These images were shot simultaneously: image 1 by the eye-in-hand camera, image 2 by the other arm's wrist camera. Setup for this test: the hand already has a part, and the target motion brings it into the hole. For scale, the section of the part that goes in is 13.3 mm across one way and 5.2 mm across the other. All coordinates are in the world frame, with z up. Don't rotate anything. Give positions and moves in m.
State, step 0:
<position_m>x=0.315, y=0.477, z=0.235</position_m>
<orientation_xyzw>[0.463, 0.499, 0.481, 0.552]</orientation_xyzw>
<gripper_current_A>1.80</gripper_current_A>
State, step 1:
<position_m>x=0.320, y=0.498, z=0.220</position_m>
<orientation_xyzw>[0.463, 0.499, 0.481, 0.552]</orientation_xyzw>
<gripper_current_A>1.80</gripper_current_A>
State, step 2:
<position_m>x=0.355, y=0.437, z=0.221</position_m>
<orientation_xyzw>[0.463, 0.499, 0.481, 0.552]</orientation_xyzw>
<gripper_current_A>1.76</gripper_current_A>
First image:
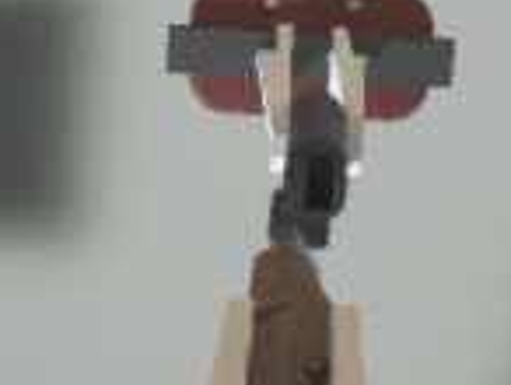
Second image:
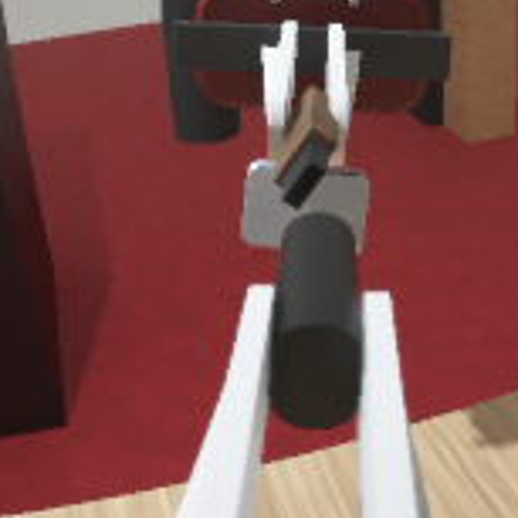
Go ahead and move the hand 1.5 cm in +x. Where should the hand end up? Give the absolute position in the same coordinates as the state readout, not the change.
x=0.370, y=0.437, z=0.221
